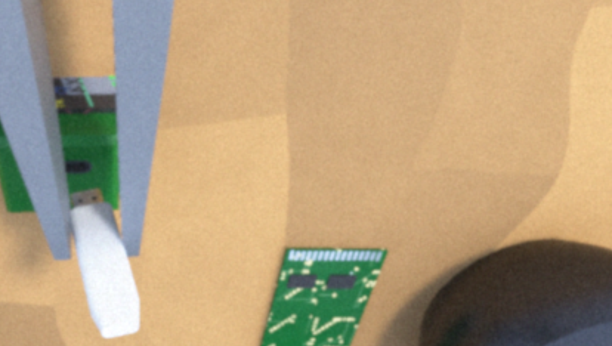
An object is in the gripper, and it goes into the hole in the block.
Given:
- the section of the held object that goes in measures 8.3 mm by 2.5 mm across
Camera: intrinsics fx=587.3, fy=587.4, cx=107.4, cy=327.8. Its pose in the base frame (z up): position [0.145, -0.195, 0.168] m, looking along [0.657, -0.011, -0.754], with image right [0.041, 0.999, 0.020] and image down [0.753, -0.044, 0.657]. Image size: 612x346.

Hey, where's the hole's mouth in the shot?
(72, 167)
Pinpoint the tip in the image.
(85, 193)
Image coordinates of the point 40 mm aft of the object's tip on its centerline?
(117, 318)
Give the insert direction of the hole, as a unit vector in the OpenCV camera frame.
[-0.02, -0.87, 0.48]
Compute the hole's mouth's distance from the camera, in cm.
16.7 cm
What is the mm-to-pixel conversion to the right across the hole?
3.6
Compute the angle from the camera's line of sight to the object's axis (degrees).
47°
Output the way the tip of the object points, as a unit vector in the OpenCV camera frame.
[-0.21, -0.84, 0.50]
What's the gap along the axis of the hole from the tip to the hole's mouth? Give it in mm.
9.7 mm
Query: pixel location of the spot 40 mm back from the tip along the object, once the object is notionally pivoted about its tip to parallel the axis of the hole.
(86, 324)
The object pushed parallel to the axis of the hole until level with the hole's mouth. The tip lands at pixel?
(85, 166)
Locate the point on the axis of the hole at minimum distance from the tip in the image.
(72, 194)
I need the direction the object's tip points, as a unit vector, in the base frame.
[-0.32, -0.18, -0.93]
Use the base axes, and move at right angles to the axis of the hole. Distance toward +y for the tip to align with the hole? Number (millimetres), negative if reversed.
-3.4
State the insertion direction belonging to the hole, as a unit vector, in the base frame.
[-0.34, 0.01, -0.94]
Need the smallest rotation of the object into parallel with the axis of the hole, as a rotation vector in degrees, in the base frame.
[10, 1, -4]
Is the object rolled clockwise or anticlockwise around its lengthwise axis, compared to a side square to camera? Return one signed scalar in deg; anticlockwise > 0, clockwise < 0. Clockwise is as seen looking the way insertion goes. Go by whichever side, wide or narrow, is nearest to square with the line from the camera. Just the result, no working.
-6
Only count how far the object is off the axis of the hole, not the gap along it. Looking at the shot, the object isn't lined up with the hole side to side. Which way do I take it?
Left
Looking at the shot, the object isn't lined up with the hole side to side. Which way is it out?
Right
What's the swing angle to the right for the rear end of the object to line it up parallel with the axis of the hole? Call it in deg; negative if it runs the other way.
-11
